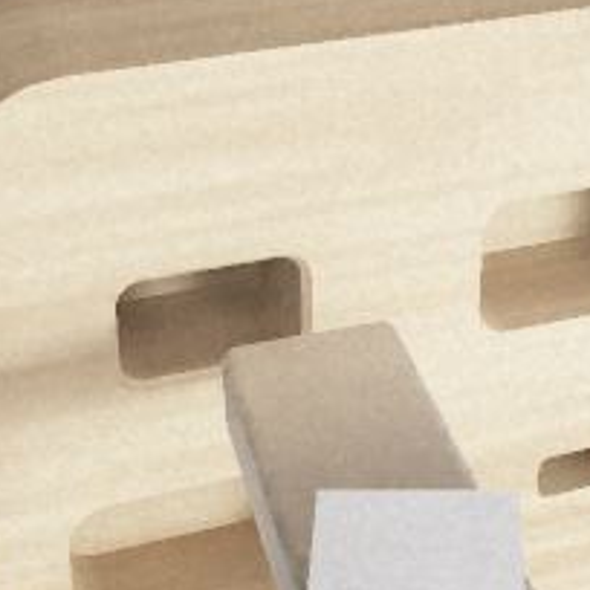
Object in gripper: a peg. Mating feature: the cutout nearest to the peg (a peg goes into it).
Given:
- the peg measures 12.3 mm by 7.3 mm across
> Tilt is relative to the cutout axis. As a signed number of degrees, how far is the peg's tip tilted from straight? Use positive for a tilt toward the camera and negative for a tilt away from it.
-6°
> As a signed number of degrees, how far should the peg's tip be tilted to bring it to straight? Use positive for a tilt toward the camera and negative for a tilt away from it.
+6°
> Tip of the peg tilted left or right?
Right
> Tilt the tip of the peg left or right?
Left
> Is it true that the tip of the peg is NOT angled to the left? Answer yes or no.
yes
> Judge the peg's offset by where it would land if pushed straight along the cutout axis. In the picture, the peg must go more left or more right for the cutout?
More left
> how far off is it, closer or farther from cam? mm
farther, 1.7 mm
